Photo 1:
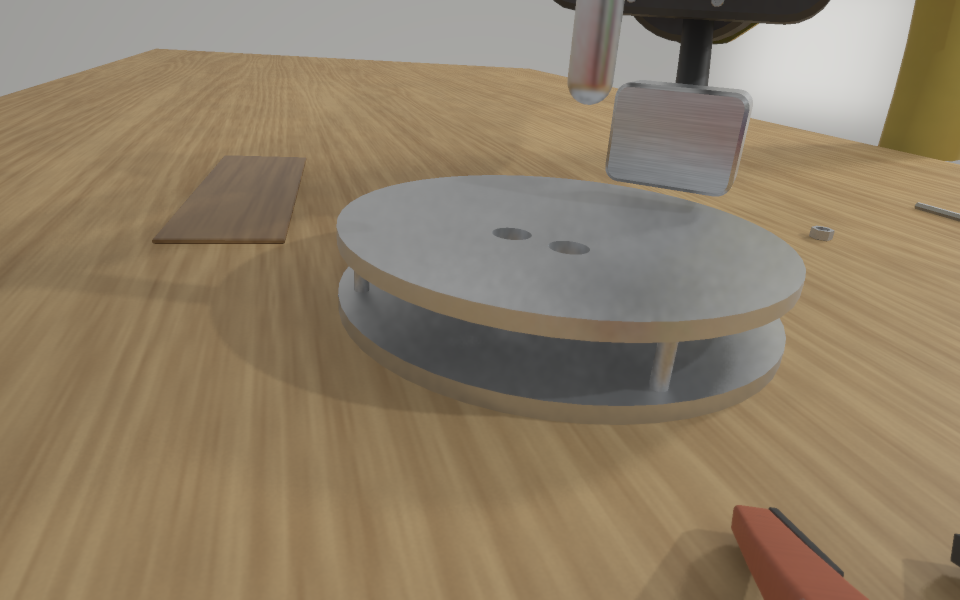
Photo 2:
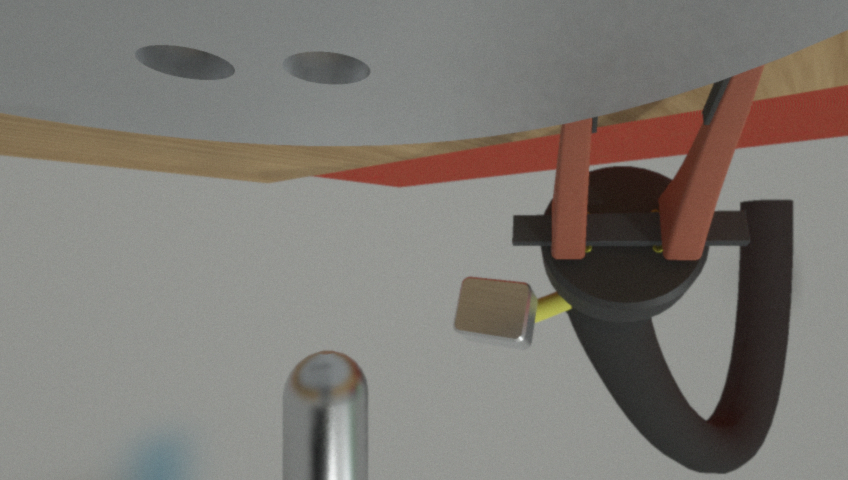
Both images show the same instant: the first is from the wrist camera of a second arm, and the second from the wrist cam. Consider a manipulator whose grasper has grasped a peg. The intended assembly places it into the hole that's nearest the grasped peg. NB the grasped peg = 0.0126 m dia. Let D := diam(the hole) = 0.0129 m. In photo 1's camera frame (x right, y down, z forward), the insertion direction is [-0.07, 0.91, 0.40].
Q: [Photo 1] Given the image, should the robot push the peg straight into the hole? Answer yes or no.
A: Yes. It's lined up and straight, so guide it straight in.
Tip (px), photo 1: [587, 104]
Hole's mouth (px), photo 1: [569, 247]
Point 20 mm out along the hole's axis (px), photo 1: [577, 183]
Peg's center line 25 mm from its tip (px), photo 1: [599, 6]
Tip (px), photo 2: [326, 352]
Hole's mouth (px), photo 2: [327, 69]
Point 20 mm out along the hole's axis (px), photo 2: [327, 202]
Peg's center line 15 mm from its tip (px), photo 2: [326, 452]
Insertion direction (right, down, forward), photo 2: [0.00, -1.00, 0.01]
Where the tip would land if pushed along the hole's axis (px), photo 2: [326, 69]
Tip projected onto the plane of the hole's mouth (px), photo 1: [568, 247]
